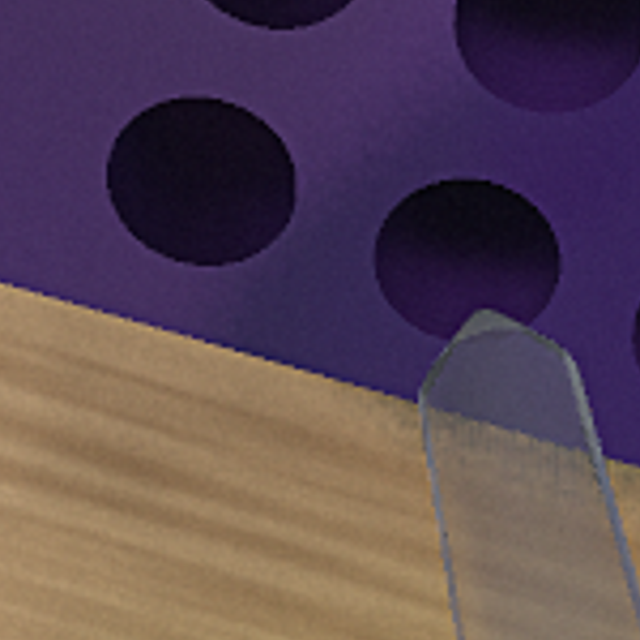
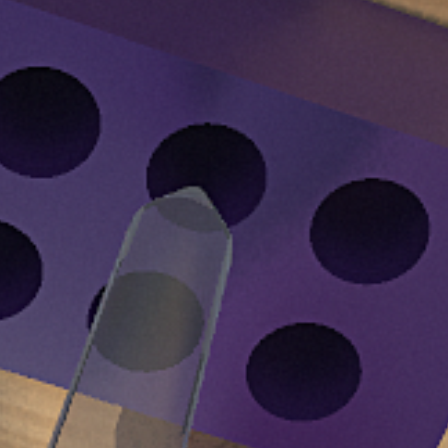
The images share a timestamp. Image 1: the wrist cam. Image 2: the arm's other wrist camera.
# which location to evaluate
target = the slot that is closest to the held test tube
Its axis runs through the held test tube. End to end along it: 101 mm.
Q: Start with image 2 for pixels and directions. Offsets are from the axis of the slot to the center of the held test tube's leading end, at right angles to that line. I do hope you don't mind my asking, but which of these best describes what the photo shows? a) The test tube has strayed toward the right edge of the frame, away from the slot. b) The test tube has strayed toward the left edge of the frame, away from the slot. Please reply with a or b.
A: b
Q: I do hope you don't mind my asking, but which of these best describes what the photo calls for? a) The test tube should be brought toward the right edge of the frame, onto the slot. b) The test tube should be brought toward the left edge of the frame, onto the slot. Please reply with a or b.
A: a
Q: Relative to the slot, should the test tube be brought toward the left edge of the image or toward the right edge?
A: It should be brought toward the right edge.
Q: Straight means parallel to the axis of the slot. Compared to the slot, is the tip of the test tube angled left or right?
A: Right.
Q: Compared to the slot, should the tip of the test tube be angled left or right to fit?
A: Left.
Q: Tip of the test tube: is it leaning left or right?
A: Right.
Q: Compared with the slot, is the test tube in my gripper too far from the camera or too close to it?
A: It's too close to the camera.
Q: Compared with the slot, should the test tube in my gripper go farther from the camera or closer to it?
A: It should go farther from the camera.
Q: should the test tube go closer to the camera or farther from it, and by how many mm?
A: farther from the camera, 1.8 mm
